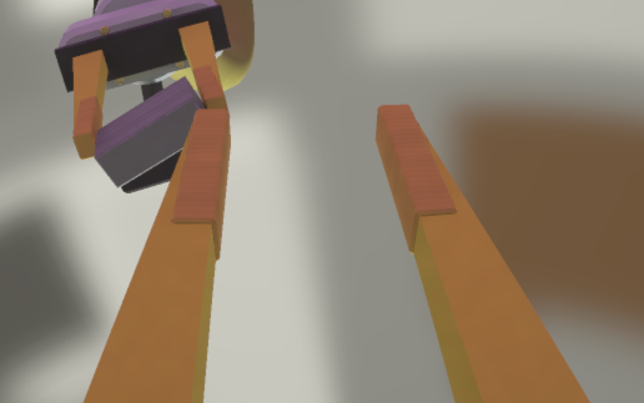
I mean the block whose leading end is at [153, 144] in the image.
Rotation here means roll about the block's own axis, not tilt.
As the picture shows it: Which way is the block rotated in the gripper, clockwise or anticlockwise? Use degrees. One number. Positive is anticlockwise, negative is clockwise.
17

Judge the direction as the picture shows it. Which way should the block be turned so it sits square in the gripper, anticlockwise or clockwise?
clockwise
